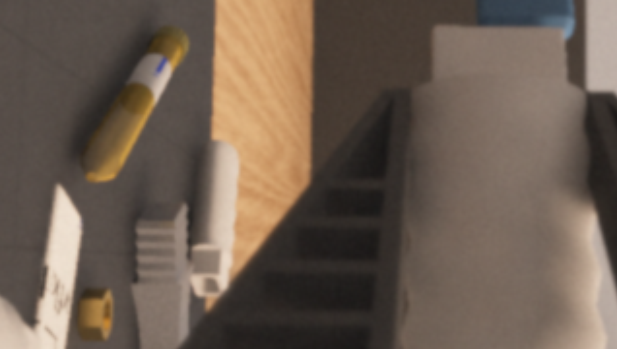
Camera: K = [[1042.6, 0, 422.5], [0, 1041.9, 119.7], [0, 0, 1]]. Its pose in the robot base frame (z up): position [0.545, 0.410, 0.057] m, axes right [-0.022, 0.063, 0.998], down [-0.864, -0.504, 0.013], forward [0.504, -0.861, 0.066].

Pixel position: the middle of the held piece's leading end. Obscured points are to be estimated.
(496, 46)
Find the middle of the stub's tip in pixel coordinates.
(525, 35)
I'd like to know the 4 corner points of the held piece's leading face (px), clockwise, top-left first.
(432, 25), (564, 26), (556, 66), (431, 65)
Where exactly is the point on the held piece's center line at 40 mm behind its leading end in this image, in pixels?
(502, 294)
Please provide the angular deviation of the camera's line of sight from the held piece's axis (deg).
56°
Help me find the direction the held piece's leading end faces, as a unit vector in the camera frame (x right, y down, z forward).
[0.01, -0.86, 0.51]
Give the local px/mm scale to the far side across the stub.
3.7
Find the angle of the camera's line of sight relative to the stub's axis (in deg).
55°
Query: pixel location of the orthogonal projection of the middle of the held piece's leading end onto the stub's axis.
(525, 46)
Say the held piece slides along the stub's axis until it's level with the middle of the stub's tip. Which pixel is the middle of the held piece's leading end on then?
(495, 36)
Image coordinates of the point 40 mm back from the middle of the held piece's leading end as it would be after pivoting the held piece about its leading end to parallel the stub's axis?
(502, 294)
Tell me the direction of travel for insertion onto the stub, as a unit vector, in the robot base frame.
[1.00, 0.00, 0.04]
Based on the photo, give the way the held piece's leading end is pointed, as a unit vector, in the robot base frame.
[1.00, 0.00, 0.04]
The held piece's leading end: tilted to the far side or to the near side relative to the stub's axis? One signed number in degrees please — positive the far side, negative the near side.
0
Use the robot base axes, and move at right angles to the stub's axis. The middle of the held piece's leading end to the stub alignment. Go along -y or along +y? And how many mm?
+y, 0.5 mm
